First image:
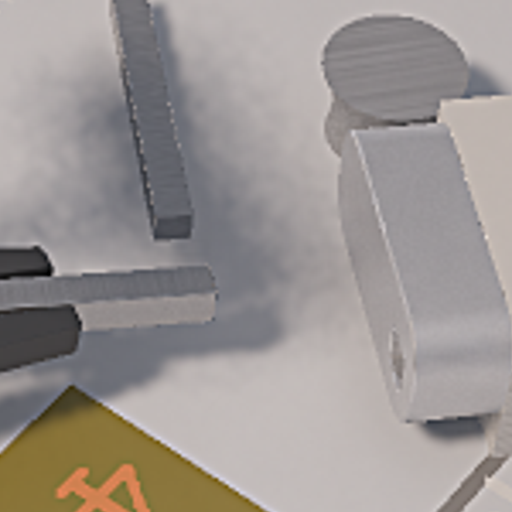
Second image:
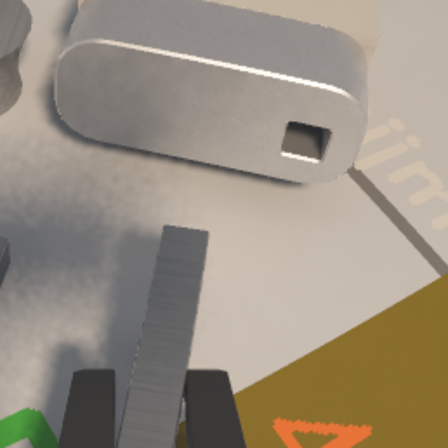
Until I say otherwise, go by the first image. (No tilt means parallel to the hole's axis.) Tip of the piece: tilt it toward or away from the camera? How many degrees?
Toward, 3°
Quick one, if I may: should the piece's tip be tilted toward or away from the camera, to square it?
Toward
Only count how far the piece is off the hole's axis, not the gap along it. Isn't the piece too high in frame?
Yes
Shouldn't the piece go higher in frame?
No
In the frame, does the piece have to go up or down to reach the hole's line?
It has to go down in the frame.
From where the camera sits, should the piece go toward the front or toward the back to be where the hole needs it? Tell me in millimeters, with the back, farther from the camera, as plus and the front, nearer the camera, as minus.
-10.9 mm
